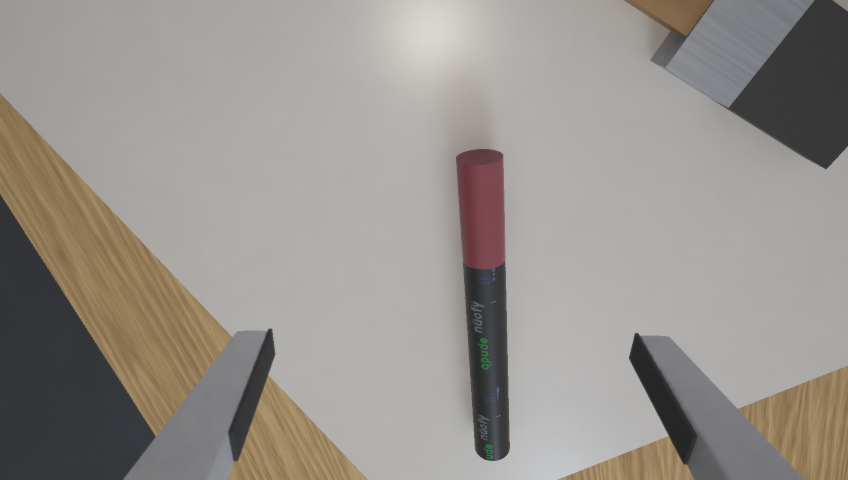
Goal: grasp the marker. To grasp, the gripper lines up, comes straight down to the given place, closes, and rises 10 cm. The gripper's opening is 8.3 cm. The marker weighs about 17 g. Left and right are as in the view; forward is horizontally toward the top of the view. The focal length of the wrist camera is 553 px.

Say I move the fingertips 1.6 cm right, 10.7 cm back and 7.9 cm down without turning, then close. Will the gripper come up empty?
No.

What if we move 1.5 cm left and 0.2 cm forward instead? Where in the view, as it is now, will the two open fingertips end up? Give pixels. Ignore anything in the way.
(208, 336) and (568, 340)

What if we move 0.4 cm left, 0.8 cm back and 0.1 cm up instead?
(259, 371) and (608, 375)

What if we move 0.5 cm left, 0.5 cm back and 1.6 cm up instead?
(233, 409) and (629, 413)

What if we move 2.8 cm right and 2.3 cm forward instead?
(391, 255) and (777, 260)
